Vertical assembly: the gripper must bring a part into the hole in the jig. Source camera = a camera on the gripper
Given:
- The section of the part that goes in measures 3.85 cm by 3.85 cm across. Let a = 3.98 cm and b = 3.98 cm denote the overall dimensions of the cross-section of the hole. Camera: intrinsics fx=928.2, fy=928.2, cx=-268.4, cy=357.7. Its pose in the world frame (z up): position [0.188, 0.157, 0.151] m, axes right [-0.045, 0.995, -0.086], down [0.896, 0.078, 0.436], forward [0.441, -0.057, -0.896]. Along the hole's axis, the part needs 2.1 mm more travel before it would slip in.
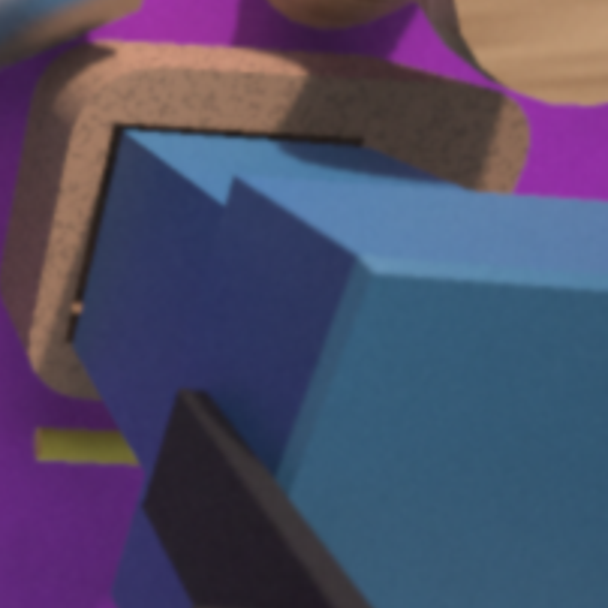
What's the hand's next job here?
It's lined up and straight, so guide it straight in.
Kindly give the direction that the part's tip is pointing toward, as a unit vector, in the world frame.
[0.00, 0.00, -1.00]
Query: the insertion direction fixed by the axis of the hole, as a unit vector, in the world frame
[0.00, 0.00, -1.00]
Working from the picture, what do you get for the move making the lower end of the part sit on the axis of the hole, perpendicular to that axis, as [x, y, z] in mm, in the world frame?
[-0.1, 0.0, 0.0]
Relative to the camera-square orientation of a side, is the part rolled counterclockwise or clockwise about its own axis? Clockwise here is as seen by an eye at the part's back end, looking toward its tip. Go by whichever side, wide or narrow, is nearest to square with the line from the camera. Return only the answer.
Counterclockwise
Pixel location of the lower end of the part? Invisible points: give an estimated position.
(209, 250)
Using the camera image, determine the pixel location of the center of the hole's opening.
(205, 246)
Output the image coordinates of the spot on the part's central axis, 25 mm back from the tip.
(274, 308)
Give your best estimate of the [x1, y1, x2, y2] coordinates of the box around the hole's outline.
[64, 122, 365, 359]
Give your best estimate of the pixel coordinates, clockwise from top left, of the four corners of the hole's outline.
(113, 122), (365, 137), (288, 359), (64, 342)
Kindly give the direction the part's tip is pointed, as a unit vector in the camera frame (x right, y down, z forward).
[0.09, -0.44, 0.90]
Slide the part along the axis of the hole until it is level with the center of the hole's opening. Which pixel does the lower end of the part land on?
(205, 246)
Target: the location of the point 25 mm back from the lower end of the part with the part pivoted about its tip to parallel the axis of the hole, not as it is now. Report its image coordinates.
(274, 308)
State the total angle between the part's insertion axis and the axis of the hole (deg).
0
